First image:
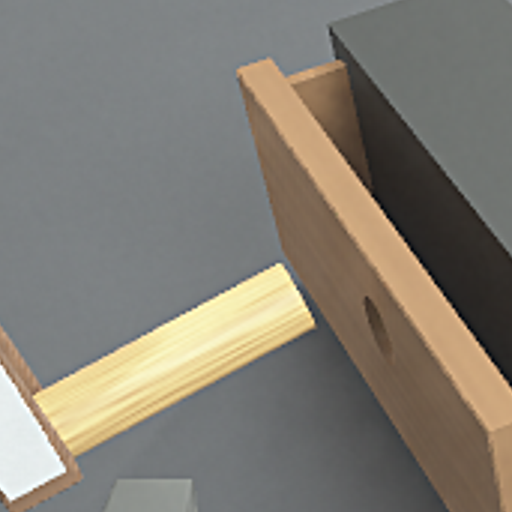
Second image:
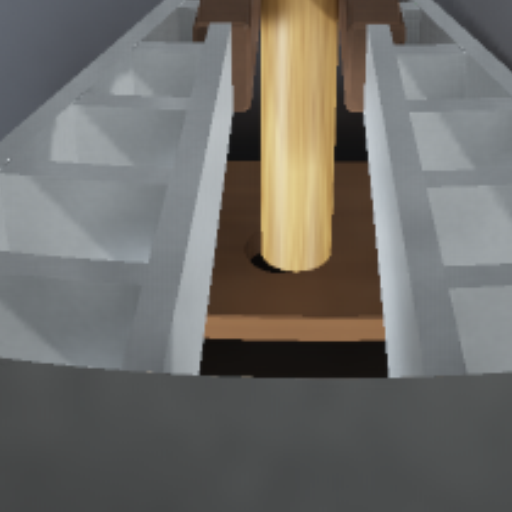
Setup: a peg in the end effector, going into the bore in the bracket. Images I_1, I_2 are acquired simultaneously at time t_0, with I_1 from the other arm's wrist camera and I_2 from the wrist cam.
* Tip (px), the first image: [298, 294]
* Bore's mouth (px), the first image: [378, 331]
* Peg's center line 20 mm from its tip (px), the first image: [185, 355]
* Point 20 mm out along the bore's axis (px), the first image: [262, 374]
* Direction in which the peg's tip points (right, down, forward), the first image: [0.86, -0.49, 0.14]
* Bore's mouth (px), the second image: [278, 248]
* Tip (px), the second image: [296, 250]
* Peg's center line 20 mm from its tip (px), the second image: [297, 150]
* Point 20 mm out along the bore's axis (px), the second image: [278, 170]
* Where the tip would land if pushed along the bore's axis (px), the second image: [295, 290]
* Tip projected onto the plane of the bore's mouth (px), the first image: [360, 271]
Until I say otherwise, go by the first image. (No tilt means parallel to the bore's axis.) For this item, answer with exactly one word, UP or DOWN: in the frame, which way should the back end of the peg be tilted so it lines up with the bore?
UP
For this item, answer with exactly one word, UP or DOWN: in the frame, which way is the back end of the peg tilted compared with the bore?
DOWN
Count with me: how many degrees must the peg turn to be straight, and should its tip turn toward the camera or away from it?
6 degrees, away from the camera.
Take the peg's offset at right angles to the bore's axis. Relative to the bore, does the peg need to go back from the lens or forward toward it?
Back from the lens, 3.6 mm.
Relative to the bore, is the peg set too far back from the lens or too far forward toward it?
Too far forward toward the lens, 3.6 mm.
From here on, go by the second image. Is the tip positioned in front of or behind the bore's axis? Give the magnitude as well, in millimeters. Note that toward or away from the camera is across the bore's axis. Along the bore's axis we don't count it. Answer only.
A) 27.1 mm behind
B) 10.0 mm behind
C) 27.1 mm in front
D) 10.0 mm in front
D
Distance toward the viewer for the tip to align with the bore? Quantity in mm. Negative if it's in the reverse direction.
-10.0
